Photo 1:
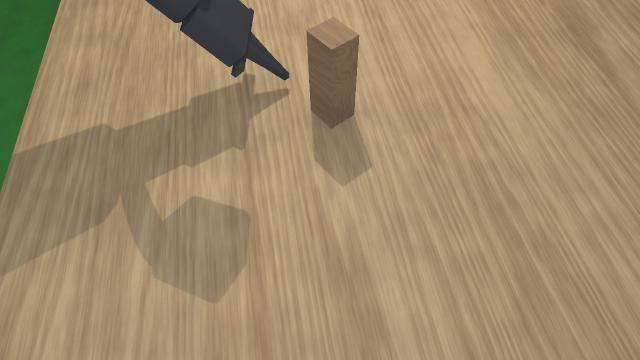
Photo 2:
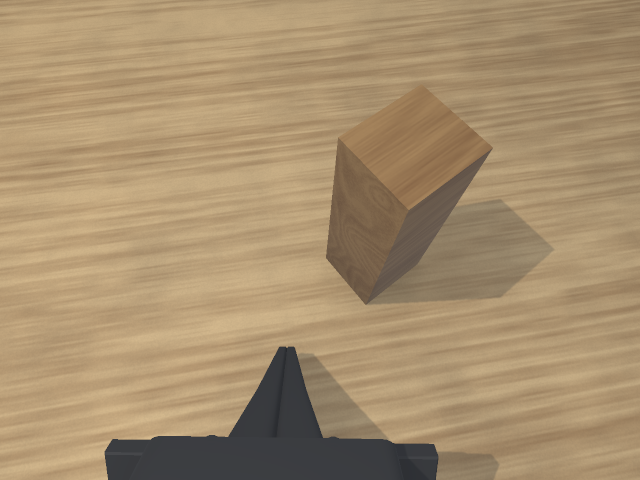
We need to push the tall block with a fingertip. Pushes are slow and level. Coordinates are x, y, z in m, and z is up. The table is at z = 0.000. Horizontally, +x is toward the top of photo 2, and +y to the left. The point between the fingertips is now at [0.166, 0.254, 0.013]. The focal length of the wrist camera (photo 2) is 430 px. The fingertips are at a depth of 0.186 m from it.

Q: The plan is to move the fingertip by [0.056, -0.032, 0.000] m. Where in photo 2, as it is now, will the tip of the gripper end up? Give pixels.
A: [357, 235]

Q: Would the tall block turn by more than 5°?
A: Yes.

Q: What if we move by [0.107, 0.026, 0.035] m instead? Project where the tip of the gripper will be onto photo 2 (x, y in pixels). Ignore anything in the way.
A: [234, 101]

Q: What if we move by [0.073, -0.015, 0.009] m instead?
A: [321, 196]
